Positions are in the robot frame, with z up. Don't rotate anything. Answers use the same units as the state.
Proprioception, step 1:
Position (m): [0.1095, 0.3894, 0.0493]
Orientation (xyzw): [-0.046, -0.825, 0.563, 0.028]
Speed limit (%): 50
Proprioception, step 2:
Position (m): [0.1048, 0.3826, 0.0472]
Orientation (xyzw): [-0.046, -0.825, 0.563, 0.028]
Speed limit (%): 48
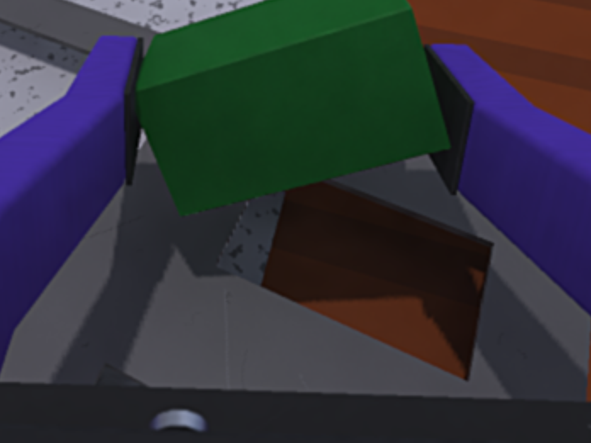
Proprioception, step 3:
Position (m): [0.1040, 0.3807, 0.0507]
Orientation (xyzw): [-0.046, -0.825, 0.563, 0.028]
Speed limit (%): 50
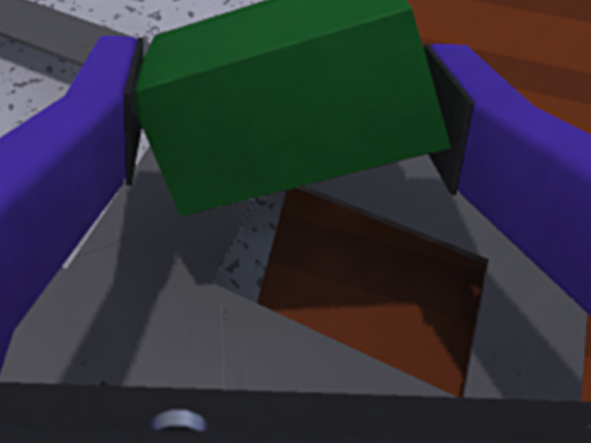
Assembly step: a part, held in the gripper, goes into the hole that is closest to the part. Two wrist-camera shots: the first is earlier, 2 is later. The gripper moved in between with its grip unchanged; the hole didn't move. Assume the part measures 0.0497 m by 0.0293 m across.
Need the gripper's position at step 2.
[0.1048, 0.3826, 0.0472]
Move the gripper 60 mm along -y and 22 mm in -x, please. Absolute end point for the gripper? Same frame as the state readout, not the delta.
[0.0820, 0.3207, 0.0507]
